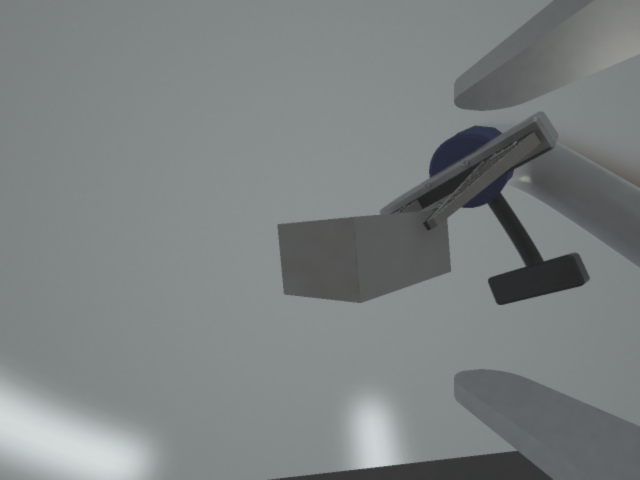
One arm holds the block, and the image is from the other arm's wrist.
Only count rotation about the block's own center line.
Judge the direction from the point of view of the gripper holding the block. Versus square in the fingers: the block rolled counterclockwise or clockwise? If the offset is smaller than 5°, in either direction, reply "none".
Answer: Counterclockwise
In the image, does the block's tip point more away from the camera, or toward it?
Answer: Toward
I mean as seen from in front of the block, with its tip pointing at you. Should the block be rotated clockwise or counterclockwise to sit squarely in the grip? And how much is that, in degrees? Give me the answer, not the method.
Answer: Counterclockwise, 22°
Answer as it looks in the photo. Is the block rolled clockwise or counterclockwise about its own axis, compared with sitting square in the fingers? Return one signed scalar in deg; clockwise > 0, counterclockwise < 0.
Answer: 22
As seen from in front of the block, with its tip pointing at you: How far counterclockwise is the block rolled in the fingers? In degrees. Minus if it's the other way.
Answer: -22
